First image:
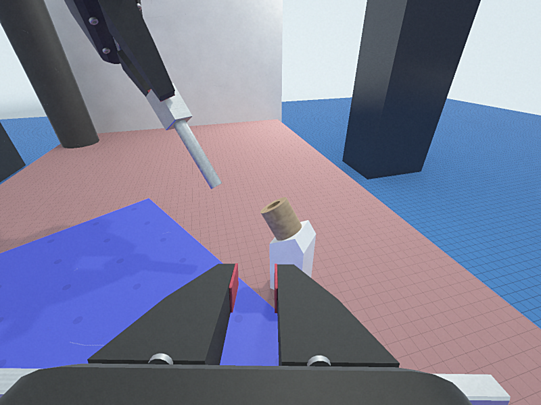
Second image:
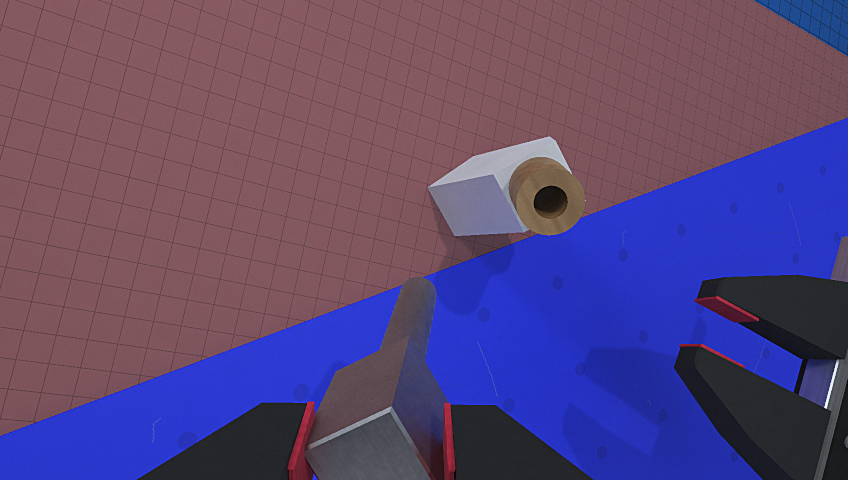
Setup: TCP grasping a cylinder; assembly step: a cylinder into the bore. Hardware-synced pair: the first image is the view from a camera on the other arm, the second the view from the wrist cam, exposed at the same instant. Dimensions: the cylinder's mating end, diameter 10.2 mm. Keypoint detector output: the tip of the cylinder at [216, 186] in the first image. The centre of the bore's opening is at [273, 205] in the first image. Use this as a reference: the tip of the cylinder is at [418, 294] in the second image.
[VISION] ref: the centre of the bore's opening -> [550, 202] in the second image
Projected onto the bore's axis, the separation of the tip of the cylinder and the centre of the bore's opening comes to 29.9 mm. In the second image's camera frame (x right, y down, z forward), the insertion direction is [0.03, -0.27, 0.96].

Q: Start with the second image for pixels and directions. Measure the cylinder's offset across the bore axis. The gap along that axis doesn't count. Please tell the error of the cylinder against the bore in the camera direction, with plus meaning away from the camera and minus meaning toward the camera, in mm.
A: +8.5 mm

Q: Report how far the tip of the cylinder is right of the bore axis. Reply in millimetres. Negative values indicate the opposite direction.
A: -43.8

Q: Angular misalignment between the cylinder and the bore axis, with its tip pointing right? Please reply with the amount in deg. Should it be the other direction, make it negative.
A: 2

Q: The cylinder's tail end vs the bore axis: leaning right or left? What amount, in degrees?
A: 2° left

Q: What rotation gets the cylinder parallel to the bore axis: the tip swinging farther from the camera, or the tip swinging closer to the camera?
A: closer

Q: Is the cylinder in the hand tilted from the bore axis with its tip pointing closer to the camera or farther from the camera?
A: farther
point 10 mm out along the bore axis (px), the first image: [266, 192]
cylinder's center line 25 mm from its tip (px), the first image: [200, 158]
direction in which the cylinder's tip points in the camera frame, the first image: [0.48, 0.86, 0.15]
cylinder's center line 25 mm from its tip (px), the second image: [409, 328]
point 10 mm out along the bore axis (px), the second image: [556, 209]
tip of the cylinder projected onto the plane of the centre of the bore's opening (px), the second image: [421, 261]
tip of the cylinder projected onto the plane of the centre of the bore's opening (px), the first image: [235, 216]

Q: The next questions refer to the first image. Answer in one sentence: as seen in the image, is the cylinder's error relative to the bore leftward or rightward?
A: Its error is leftward.

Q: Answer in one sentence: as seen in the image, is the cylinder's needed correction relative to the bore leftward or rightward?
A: Its needed correction is rightward.
